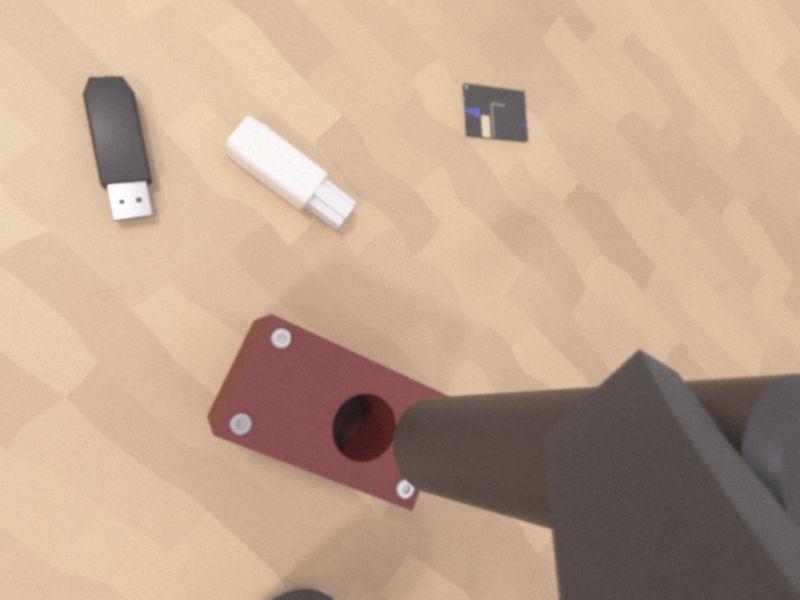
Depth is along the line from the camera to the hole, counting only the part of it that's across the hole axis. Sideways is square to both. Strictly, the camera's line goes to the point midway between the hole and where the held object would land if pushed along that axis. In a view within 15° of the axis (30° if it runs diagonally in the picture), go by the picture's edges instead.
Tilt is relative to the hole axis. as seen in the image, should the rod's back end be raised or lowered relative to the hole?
it should be lowered.
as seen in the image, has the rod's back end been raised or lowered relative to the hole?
it's been raised.
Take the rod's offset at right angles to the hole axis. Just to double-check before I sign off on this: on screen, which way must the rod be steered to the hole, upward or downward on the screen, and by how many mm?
Downward, 2.7 mm
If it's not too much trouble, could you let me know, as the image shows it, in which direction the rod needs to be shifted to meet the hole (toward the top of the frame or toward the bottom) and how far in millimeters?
Toward the bottom of the frame, 2.7 mm
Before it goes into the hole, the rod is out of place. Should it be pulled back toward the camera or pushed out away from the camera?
Pushed out
